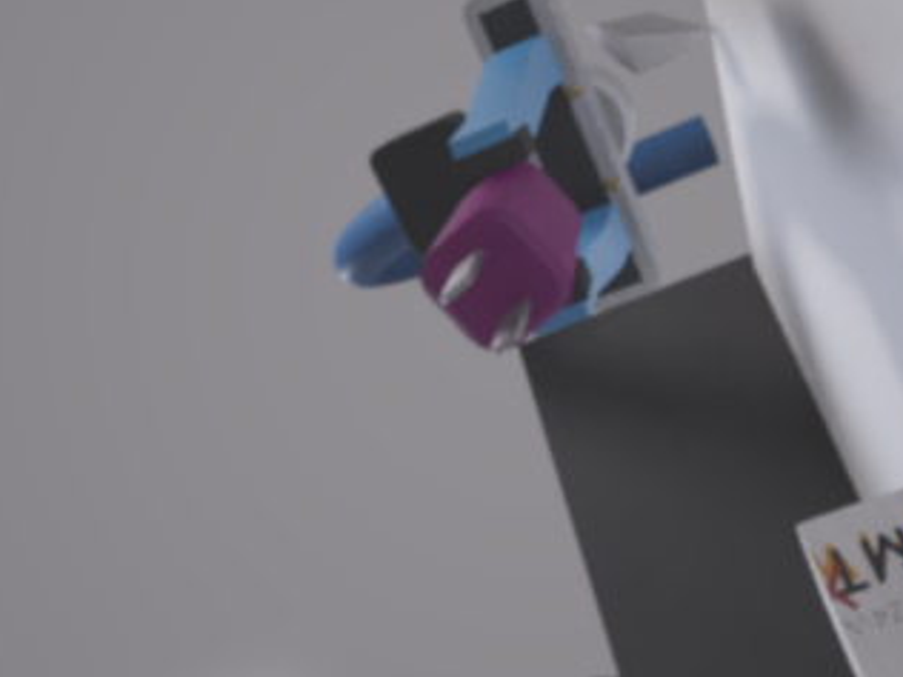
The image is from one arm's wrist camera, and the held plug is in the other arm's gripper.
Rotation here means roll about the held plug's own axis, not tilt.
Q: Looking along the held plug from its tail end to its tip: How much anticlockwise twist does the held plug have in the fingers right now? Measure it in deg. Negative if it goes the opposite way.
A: -19
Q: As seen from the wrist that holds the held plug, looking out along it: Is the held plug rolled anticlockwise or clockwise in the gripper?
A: Clockwise
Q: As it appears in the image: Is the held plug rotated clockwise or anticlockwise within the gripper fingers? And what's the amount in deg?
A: Anticlockwise, 19°
